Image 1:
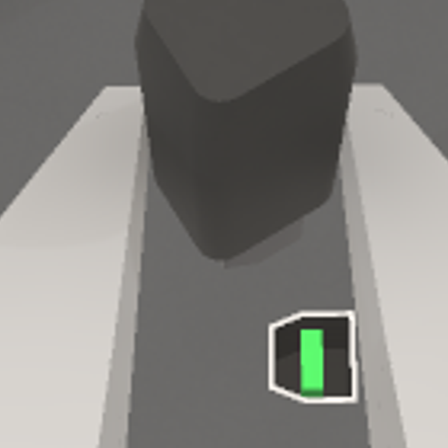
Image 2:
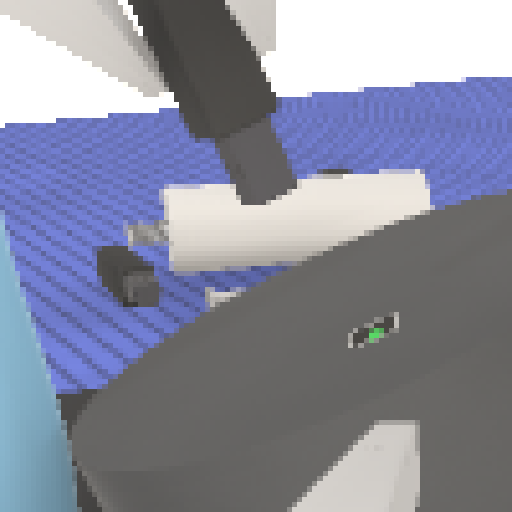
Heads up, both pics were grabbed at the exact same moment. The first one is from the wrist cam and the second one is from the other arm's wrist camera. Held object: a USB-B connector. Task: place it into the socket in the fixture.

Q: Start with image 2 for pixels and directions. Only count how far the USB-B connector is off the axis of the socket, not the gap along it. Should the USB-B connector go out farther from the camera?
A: No
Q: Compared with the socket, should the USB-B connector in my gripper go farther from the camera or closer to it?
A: It should go closer to the camera.
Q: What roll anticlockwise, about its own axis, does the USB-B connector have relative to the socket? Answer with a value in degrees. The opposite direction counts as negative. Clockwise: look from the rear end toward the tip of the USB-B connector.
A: 32
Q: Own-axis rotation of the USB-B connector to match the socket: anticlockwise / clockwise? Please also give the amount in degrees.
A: Clockwise, 32°
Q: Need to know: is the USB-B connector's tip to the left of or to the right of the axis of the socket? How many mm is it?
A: Left, 5.6 mm
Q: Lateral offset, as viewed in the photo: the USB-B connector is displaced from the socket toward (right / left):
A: Left
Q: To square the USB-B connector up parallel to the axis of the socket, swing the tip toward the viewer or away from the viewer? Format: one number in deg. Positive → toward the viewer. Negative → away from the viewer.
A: 4
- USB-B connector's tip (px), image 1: (242, 223)
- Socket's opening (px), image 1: (312, 356)
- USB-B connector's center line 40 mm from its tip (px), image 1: (245, 42)
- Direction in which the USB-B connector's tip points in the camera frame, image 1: [0.03, 0.35, 0.94]
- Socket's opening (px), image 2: (372, 331)
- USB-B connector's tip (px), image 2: (269, 195)
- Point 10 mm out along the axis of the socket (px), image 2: (346, 276)
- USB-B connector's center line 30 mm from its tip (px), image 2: (186, 10)
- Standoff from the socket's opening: 25.5 mm
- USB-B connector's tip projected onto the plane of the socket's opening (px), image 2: (337, 337)
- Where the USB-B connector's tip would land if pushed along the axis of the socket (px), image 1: (250, 310)
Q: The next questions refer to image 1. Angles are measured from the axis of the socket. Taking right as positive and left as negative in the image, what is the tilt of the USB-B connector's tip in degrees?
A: -2°
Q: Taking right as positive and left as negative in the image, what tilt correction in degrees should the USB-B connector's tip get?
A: 2°
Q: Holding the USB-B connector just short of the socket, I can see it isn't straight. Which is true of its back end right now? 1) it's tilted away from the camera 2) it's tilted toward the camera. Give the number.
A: 2
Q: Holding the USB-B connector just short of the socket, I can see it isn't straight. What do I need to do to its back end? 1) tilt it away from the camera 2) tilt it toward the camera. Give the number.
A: 1
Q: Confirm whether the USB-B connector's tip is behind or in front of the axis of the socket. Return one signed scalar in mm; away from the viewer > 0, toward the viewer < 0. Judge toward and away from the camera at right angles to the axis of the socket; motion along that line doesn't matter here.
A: 5.1
